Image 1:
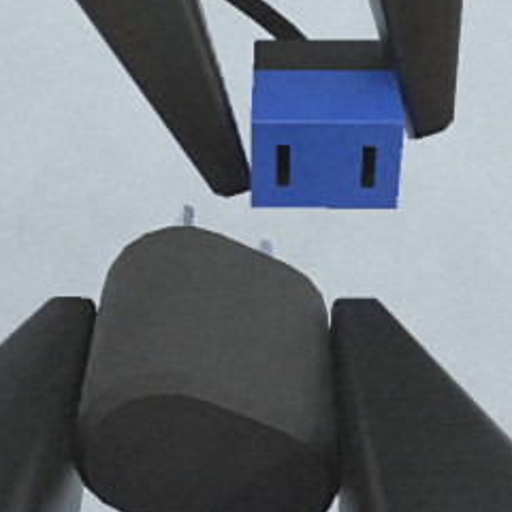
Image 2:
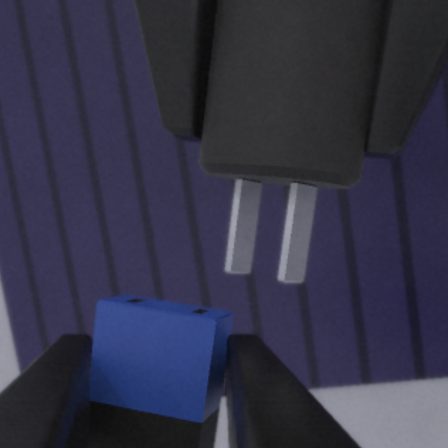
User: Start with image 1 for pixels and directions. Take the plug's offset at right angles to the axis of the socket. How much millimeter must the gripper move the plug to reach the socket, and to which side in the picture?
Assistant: 15.8 mm to the right
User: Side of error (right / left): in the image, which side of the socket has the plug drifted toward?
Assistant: Left
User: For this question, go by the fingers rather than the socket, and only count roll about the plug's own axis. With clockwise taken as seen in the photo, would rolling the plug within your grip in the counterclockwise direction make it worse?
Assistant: No
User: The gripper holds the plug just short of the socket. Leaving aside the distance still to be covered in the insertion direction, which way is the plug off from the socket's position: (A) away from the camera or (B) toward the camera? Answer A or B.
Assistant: A
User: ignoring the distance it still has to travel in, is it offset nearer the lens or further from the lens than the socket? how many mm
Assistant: further from the lens, 8.3 mm
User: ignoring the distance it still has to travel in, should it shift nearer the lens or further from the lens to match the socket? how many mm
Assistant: nearer the lens, 8.3 mm
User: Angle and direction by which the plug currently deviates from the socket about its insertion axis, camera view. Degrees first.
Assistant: 27° clockwise
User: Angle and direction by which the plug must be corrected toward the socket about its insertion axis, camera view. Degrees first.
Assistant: 27° counterclockwise
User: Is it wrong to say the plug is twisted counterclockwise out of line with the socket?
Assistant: Yes
